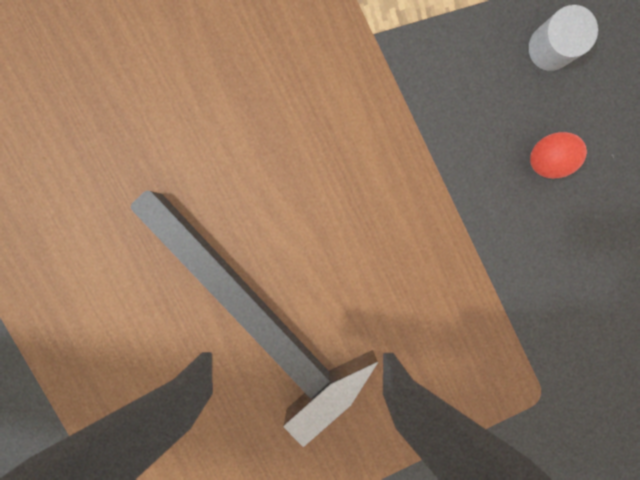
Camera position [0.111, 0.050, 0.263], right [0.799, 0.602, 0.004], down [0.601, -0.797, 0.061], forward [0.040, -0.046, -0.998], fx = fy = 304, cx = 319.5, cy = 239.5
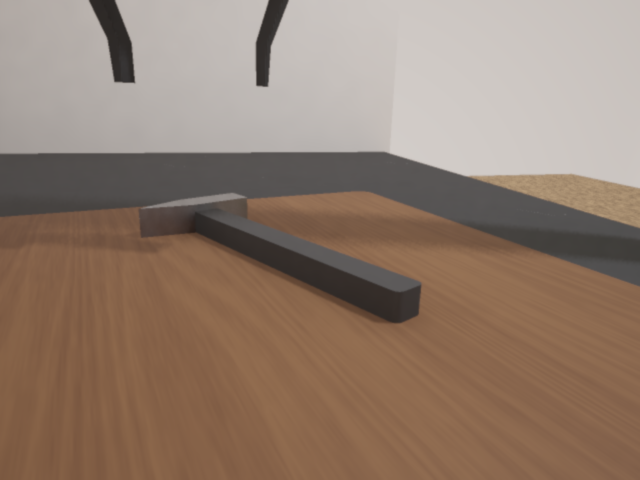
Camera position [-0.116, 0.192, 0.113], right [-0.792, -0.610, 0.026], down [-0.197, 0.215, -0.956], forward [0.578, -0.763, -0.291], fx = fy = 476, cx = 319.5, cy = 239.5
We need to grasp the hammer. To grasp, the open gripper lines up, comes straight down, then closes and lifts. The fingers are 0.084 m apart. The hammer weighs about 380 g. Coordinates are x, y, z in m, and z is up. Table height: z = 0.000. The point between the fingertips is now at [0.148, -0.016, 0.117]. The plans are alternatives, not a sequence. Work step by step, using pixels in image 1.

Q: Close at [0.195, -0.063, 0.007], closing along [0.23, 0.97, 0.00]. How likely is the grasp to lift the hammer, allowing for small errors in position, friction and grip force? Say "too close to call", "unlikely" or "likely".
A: Open fingertips: [280, 413] and [354, 353]
Their height above the table: 0.007 m
Way in: a finger hits the hammer at [370, 368].
Answer: unlikely

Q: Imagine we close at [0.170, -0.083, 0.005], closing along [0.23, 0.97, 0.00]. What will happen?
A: Open fingertips: [244, 413] and [318, 353]
Their height above the table: 0.005 m
Way in: clear.
The fingers overlap it by 0.013 m from their tips.
Width at the pads: 0.025 m
Once gripped, the pads press on it head-on.
Weight: about 380 g
Center of mass: [314, 384], 0.018 m horizontally from the middle of where it's gripped
The pads can hold that.
Answer: It's held firmly, and lifts cleanly.

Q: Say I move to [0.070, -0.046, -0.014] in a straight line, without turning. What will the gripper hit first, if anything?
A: Path of the gripper's tip: [297, 373] to [219, 278]
Height above the table: 0.117 m to -0.014 m
After 0.141 m, a finger hits the table at [272, 271].
Answer: The table

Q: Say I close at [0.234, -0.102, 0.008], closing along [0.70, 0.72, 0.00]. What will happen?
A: Open fingertips: [279, 452] and [374, 438]
Their height above the table: 0.008 m
Way in: clear.
Between the pads: nothing. They close 0.003 m to the side of it.
Answer: The fingers miss it, and close on air.

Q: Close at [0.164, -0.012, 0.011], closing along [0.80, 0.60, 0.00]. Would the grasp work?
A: Open fingertips: [275, 318] and [374, 318]
Their height above the table: 0.011 m
Way in: a finger hits the hammer at [267, 315].
Answer: No
